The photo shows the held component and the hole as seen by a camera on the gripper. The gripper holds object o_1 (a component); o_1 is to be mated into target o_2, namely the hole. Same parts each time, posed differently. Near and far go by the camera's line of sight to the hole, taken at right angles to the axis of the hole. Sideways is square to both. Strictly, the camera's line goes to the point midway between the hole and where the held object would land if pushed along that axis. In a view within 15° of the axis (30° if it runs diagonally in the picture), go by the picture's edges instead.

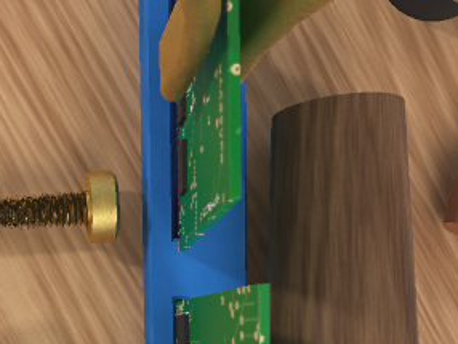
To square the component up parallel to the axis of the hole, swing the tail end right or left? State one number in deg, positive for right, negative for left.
6

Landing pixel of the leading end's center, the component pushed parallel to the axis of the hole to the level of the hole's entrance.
(180, 133)

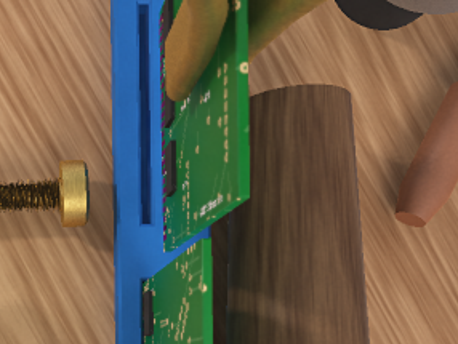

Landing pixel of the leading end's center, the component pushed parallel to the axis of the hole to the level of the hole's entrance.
(154, 152)

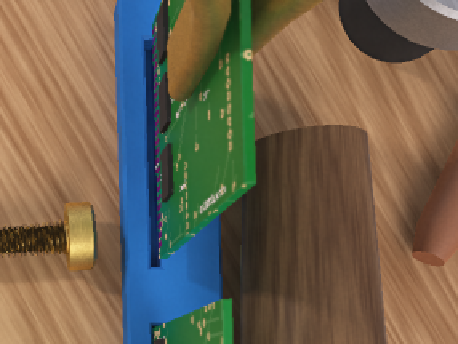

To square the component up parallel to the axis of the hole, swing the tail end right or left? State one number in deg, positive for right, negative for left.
0

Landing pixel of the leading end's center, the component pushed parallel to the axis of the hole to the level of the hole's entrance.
(153, 152)

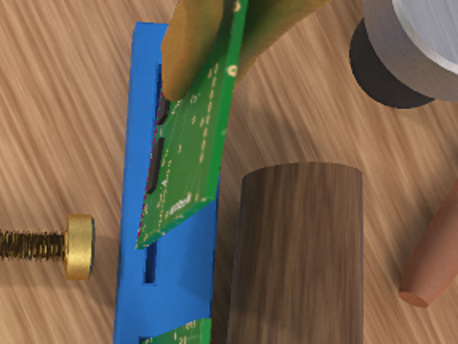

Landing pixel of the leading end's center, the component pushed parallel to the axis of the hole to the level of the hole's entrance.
(147, 151)

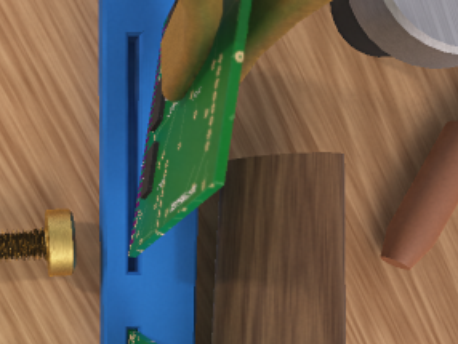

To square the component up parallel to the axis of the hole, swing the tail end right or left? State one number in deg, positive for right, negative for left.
-1

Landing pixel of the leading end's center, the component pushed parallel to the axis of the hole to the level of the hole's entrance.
(143, 145)

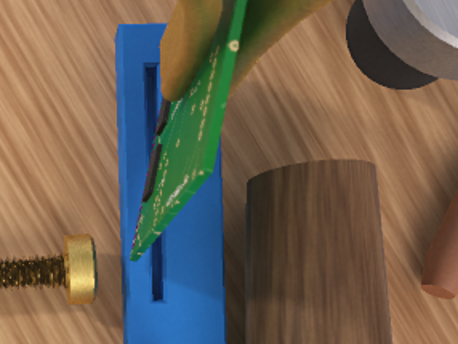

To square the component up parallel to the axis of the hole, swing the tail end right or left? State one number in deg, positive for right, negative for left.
0

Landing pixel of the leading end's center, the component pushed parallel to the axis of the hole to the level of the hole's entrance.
(153, 150)

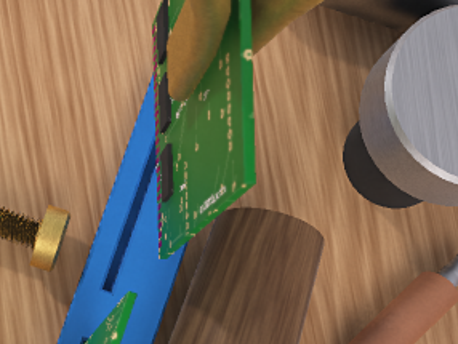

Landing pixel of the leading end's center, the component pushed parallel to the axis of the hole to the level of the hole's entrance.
(138, 180)

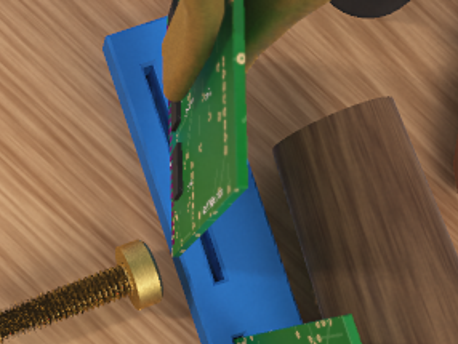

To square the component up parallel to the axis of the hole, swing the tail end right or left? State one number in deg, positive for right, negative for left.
4

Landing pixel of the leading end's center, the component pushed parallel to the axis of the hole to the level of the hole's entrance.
(165, 150)
